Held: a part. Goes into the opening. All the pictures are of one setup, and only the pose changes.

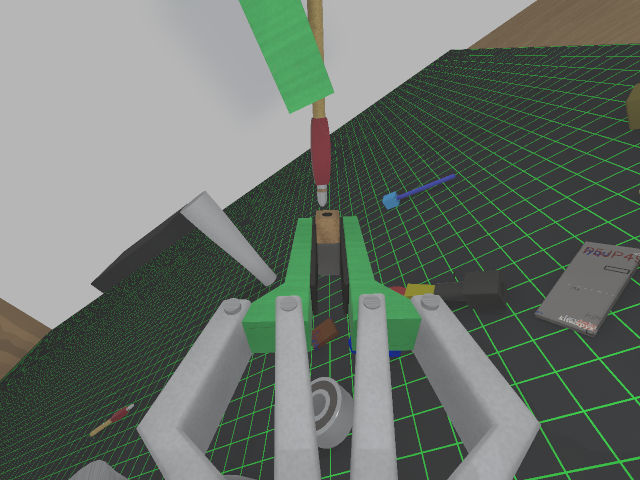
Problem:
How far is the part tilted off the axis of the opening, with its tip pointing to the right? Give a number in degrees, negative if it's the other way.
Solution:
0
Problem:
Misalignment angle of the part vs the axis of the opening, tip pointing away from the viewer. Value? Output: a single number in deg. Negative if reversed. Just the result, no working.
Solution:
0
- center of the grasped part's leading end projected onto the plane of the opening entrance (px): [322, 209]
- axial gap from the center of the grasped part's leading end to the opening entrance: 1 mm

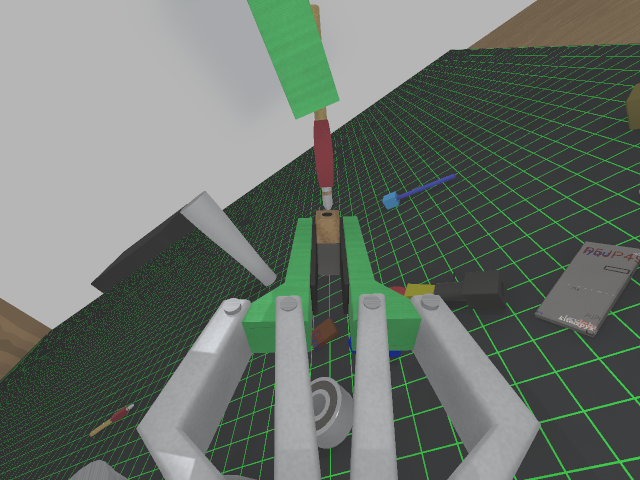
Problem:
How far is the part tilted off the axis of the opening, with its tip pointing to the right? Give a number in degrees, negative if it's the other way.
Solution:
3
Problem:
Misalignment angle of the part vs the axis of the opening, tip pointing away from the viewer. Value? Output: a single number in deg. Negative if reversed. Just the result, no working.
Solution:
-7
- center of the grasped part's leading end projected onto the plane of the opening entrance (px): [328, 211]
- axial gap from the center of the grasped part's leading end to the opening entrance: 1 mm

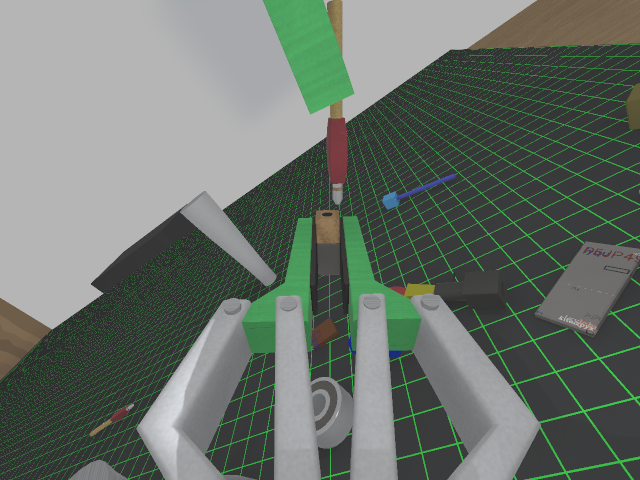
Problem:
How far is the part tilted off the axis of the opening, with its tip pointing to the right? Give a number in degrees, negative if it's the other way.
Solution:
0
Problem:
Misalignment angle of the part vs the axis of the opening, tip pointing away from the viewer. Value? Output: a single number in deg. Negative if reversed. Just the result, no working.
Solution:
0
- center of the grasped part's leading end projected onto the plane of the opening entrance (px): [337, 205]
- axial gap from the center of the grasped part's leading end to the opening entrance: 1 mm

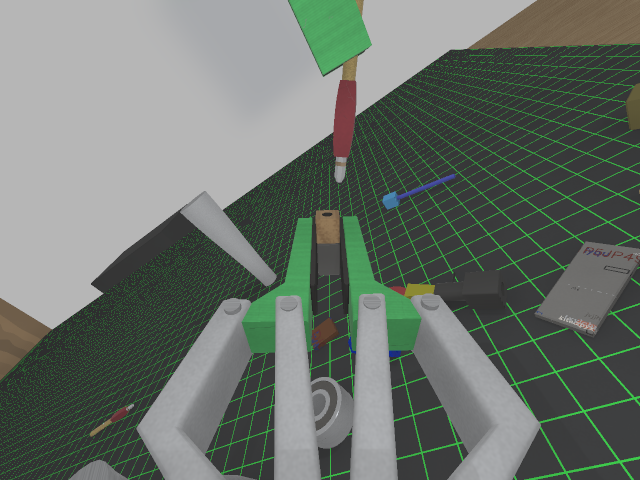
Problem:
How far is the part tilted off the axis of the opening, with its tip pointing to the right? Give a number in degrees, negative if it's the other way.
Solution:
-6
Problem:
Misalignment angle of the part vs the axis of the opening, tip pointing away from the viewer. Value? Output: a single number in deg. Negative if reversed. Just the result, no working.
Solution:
-3
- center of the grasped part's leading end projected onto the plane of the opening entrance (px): [339, 213]
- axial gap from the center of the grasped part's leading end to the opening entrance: 12 mm

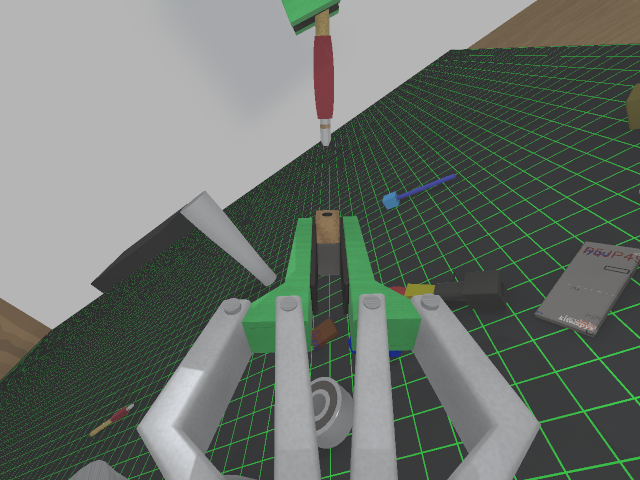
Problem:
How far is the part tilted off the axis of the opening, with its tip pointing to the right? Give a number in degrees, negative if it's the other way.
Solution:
0
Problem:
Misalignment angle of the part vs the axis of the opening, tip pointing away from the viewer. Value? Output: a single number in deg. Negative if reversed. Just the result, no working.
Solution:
0
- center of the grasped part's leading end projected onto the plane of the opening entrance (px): [327, 210]
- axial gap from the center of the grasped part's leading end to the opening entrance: 23 mm

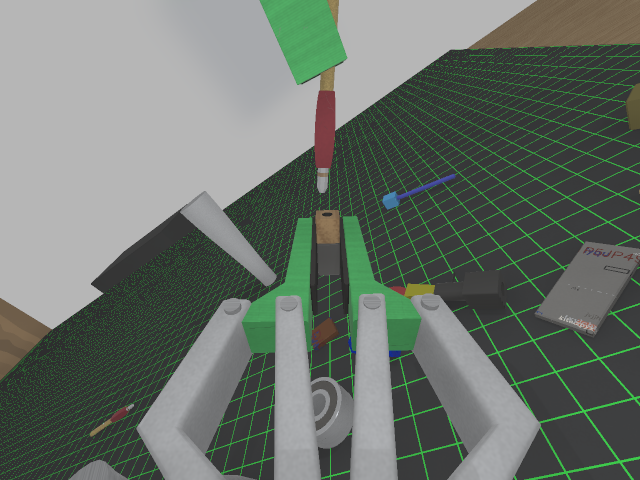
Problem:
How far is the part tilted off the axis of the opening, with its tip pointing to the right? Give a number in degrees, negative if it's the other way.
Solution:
-5
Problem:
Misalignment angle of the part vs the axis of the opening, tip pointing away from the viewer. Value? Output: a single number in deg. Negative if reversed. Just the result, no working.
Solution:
-3
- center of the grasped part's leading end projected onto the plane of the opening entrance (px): [322, 217]
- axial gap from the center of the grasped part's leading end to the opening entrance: 9 mm

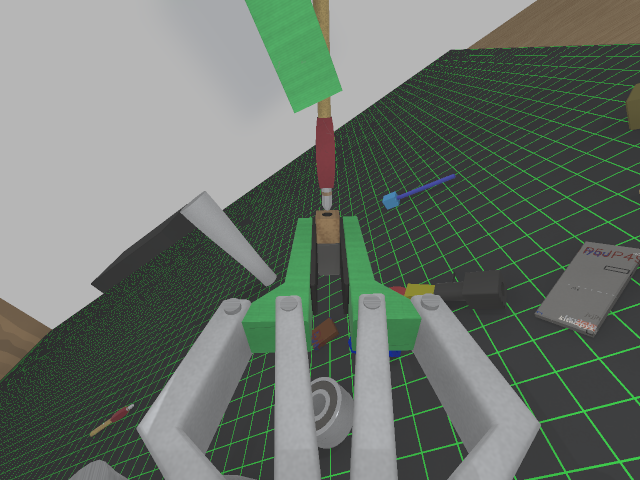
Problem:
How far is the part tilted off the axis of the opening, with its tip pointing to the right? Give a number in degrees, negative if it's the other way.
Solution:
0
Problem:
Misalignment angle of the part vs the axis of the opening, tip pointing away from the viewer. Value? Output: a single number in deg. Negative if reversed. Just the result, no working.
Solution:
0
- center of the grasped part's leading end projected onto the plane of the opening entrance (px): [327, 214]
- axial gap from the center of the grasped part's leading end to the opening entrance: 2 mm

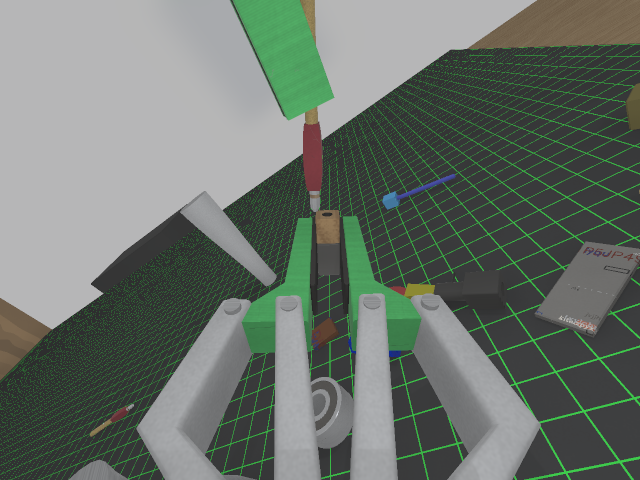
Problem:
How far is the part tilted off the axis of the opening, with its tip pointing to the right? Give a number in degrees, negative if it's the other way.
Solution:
0
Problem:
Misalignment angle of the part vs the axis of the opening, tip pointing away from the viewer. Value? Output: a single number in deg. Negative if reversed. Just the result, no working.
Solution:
2
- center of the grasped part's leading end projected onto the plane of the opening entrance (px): [315, 211]
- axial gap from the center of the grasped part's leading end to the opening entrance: 0 mm
